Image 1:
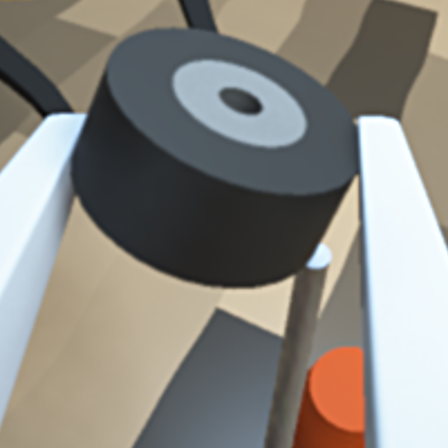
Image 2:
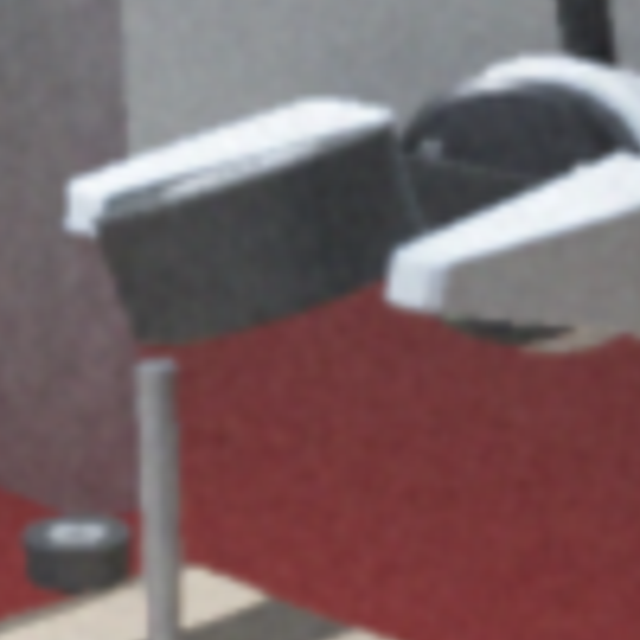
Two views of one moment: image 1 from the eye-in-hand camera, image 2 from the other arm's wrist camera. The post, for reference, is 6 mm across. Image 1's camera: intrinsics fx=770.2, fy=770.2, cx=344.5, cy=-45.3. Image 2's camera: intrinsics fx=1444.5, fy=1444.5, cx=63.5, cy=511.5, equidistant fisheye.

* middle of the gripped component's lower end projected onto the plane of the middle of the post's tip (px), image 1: (194, 244)
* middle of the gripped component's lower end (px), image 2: (281, 292)
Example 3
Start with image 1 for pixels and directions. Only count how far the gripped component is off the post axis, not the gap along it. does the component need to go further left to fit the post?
no
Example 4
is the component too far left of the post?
yes
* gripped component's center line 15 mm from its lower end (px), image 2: (248, 194)
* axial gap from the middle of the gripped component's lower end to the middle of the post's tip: 13.0 mm
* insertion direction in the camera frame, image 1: [-0.16, 0.89, 0.43]
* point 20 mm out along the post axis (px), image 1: (330, 171)
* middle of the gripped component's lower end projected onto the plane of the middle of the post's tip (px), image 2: (283, 379)
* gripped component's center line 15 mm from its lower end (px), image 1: (232, 120)
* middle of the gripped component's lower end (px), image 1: (200, 190)
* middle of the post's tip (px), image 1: (314, 254)
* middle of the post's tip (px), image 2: (156, 365)
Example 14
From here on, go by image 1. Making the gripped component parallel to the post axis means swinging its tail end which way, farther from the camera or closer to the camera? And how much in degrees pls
closer, 8 degrees
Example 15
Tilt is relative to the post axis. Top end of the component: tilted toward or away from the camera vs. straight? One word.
away
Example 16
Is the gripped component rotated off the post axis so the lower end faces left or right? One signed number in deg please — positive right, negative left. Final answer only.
-15
